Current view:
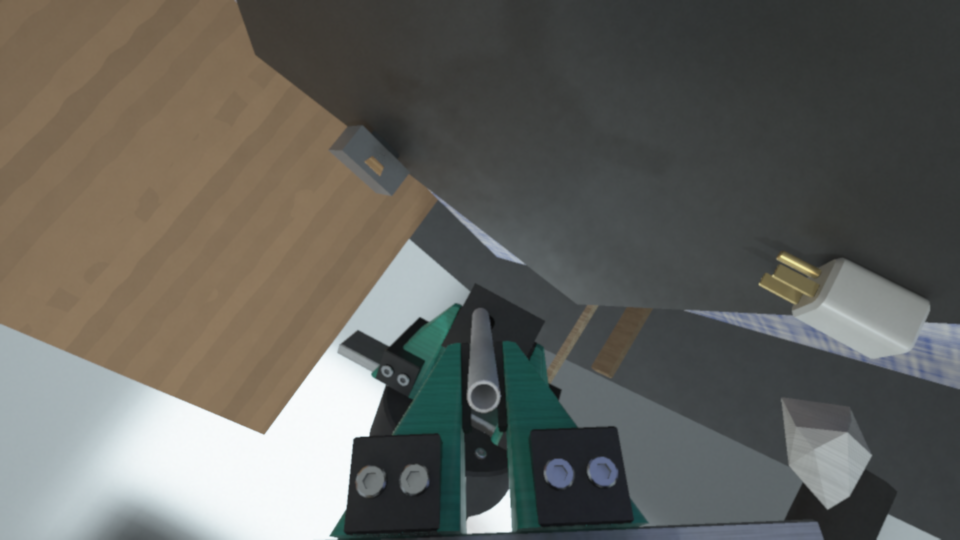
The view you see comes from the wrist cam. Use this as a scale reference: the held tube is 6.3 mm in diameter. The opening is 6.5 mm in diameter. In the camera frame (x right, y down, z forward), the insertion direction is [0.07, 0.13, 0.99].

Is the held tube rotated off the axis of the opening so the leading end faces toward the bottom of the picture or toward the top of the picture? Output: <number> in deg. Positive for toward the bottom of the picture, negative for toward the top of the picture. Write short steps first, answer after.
Leading end at (480, 316)
50 mm back along its center line: (481, 344)
If it were straight, that would be at (467, 310)
The difference has a component of 33.7 px toward the bottom of the picture
At about 3.52 px/mm, that's 33.7 / 3.52 = 9.6 mm
Its rear end leans asin(9.6 / 50) = 11° that way, so its leading end points toward the top of the picture
Answer: -11
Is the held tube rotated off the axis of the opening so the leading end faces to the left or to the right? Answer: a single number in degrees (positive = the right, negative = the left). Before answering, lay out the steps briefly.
Leading end at (480, 316)
50 mm back along its center line: (481, 344)
If it were straight, that would be at (467, 310)
The difference has a component of 13.7 px to the right
At about 3.48 px/mm, that's 13.7 / 3.48 = 3.9 mm
Its rear end leans asin(3.9 / 50) = 4° that way, so its leading end points to the left
Answer: -4
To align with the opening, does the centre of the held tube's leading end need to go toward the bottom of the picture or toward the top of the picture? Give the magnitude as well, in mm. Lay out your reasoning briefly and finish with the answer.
Leading end at (480, 316), opening at (486, 322)
Gap along the axis ≈ 2.1 mm
Pushed straight in, it lands at (481, 316)
Its miss has a component of 6.6 px toward the top of the picture
Scale that way ≈ 2.56 px/mm
Offset = 6.6 / 2.56 = 2.6 mm
Answer: 2.6 mm down
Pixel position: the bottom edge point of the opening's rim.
(486, 331)
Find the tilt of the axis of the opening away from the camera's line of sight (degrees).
4
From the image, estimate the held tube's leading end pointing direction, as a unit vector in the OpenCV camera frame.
[-0.01, -0.06, 1.00]
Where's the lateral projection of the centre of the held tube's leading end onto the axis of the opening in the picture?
(486, 322)
